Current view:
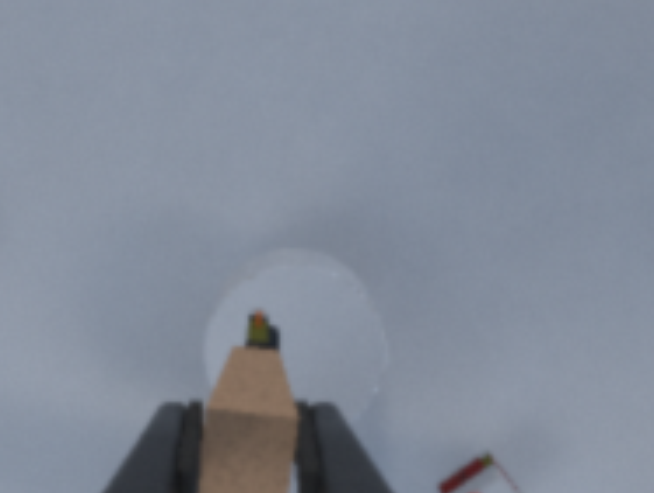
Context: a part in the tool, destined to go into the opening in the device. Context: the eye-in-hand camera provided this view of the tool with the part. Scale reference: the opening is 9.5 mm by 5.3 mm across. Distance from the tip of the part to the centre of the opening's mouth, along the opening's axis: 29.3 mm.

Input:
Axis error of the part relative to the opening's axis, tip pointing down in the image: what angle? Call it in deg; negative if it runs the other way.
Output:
-0.1
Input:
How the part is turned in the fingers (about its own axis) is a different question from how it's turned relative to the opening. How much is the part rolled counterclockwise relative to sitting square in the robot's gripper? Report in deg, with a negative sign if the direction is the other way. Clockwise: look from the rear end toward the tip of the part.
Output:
-6.5
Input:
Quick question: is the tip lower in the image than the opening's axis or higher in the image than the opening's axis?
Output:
higher
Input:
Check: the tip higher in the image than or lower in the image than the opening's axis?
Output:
higher
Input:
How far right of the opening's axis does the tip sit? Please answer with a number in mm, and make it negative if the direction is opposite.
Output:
-3.3
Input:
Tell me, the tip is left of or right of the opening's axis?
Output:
left
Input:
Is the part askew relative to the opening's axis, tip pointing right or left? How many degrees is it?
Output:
right, 0.9°
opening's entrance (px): (270, 342)
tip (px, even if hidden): (257, 323)
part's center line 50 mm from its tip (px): (251, 392)
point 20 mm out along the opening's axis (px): (270, 364)
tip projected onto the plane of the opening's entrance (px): (257, 295)
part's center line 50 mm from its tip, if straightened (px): (256, 391)
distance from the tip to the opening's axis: 13.1 mm
